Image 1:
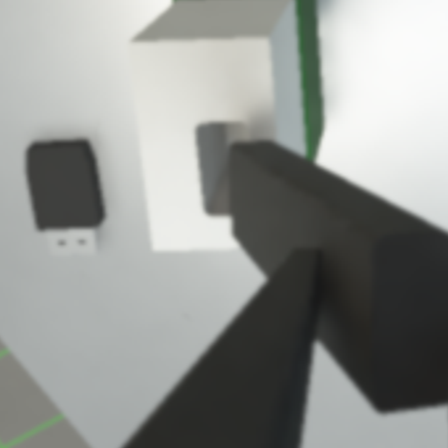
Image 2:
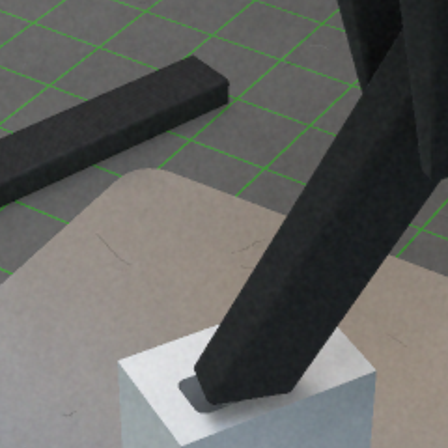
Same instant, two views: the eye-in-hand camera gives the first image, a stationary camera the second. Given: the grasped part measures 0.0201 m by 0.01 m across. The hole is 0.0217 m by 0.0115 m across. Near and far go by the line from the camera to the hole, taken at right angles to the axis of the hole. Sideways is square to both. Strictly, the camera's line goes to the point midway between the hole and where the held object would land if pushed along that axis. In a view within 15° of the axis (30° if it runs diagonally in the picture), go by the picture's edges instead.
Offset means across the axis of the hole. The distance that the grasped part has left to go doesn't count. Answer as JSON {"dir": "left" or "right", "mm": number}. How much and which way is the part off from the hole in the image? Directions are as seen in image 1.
{"dir": "right", "mm": 7}
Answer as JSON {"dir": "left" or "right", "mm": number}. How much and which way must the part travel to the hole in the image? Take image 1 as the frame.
{"dir": "left", "mm": 7}
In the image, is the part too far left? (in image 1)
No
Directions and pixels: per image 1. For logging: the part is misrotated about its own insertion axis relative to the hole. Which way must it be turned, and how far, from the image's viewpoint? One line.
counterclockwise 4 degrees
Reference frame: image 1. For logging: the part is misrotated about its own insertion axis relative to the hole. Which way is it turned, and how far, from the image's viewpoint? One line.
clockwise 4 degrees
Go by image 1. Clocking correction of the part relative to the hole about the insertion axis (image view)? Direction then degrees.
CCW 4 deg
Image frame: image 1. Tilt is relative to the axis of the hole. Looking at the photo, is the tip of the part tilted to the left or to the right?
To the left.
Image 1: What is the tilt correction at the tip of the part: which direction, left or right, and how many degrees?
Right, 12°
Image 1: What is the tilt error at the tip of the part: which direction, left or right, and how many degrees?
Left, 12°
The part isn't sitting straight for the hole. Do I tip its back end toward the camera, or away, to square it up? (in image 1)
Away
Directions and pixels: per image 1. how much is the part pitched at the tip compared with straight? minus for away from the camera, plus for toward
-20°
